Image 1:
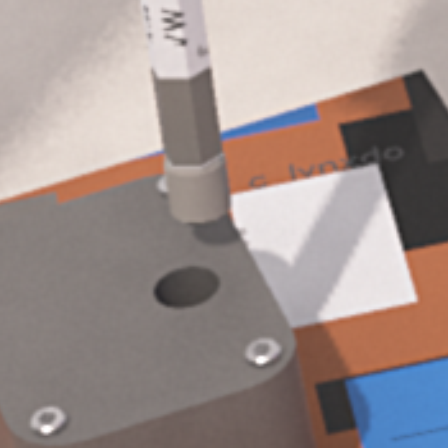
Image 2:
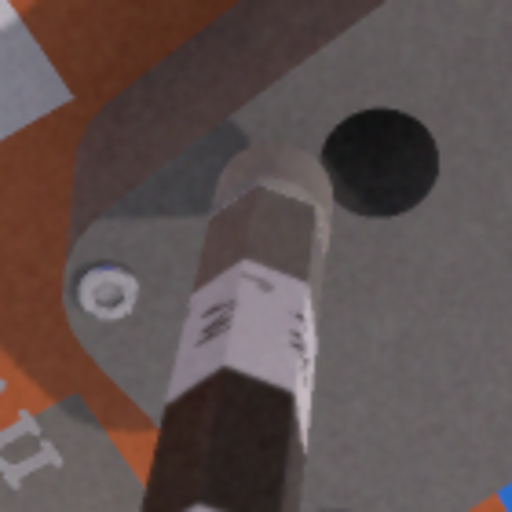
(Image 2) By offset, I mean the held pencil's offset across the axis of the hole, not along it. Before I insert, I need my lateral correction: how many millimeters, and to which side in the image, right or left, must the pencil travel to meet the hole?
8.6 mm, right

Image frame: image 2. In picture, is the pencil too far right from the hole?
No

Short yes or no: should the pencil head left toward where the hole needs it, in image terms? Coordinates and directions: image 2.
No

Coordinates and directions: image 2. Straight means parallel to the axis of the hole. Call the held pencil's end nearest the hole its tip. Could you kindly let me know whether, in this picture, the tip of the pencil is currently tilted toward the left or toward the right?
The tip is tilted toward the right.
